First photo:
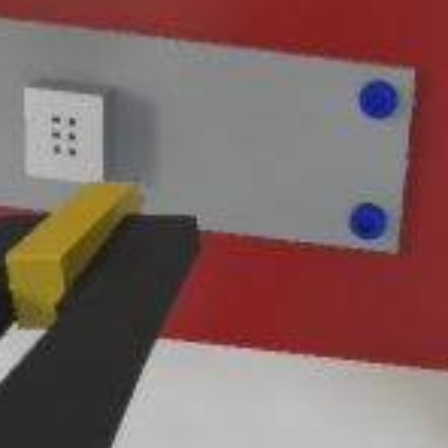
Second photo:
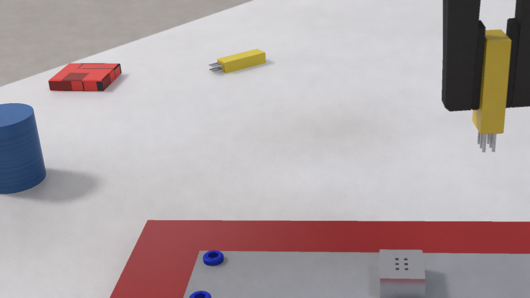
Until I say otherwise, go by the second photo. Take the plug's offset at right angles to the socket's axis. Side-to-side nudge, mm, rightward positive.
-21.7 mm
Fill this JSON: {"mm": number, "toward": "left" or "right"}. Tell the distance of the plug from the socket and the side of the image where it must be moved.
{"mm": 21.7, "toward": "left"}
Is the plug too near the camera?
No
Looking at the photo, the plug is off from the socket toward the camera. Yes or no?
No
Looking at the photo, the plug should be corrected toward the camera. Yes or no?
Yes
